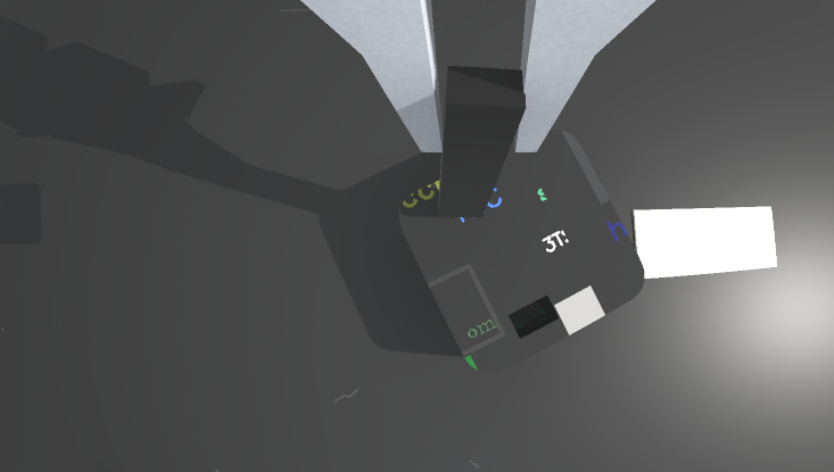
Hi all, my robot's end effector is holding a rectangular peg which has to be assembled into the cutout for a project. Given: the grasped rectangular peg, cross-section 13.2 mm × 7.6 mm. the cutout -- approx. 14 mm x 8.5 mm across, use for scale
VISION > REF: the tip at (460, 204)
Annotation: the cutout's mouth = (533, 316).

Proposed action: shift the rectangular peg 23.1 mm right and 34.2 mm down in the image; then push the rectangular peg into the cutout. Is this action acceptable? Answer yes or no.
No. Tilt the rectangular peg's tail end 4° left and 7° down in the image, pivoting on its tip. Roll it 27° counterclockwise, as seen from its tail end. Then make that move, and guide it straight in.
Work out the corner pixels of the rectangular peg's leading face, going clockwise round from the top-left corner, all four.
(439, 192), (482, 193), (482, 217), (438, 216)
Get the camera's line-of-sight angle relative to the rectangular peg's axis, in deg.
18
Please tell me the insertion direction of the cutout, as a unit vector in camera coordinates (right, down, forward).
[-0.04, 0.18, 0.98]
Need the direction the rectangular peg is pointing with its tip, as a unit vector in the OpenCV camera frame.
[-0.10, 0.30, 0.95]
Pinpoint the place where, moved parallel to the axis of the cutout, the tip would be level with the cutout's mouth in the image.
(460, 209)
